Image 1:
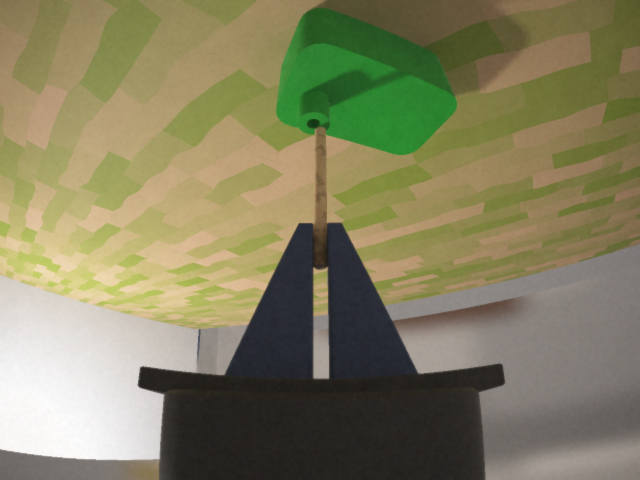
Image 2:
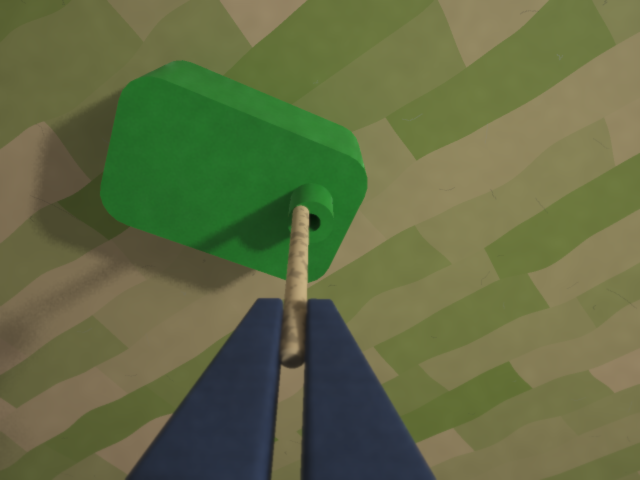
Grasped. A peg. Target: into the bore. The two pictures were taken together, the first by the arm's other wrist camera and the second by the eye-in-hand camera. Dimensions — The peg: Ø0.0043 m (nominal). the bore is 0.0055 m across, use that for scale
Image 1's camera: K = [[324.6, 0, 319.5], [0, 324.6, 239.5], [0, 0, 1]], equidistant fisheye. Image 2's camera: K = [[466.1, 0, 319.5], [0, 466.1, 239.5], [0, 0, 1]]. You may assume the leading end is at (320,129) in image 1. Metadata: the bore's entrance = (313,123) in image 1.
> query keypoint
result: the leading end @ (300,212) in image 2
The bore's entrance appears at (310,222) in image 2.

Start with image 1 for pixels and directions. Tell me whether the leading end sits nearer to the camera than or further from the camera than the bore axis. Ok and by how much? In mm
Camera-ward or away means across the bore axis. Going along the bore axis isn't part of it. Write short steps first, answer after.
Image 1: leading end at (320,129), bore at (313,123)
Image 2: leading end at (300,212), bore at (310,222)
Let g be the gap along the axis, d the offset away from image 1's camera, and s the offset to the right in image 1
s ≈ 2.7 mm
In image 1 it looks 2.3 mm out along the axis: 0.71 g + 0.7 d - 0.01 s = 2.3
In image 2 it looks -2.7 mm out along the axis: 0.44 g - 0.9 d + 0.01 s = -2.7
Solving: g = 0.2 mm, d = 3.1 mm
=> 3.1 mm further
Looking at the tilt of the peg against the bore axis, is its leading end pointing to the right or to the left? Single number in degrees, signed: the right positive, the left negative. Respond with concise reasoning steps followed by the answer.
Leading end at (320,129)
50 mm back along its center line: (320,247)
If it were straight, that would be at (321,247)
The difference has a component of 1.3 px to the left
At about 3.19 px/mm, that's 1.3 / 3.19 = 0.4 mm
Its back end leans asin(0.4 / 50) = 0° that way
=> 0
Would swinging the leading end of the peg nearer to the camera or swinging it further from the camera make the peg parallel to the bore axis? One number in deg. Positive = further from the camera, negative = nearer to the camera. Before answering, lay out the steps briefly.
Leading end at (320,129)
50 mm back along its center line: (320,247)
If it were straight, that would be at (321,247)
The difference has a component of 0.1 px further from the camera
At about 1.23 px/mm, that's 0.1 / 1.23 = 0.1 mm
Its back end leans asin(0.1 / 50) = 0° that way
=> 0
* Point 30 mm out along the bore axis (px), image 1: (313,188)
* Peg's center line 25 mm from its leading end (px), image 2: (298,259)
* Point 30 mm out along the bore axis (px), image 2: (308,284)
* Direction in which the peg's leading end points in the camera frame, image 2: [-0.01, -0.47, 0.88]
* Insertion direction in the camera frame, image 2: [0.00, -0.47, 0.88]
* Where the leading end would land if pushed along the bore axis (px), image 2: (301,211)
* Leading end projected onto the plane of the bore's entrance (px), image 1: (320,129)
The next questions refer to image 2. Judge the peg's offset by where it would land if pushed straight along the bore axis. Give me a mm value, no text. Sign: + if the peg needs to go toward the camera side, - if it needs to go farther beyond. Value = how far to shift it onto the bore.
-3.1
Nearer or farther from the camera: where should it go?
farther
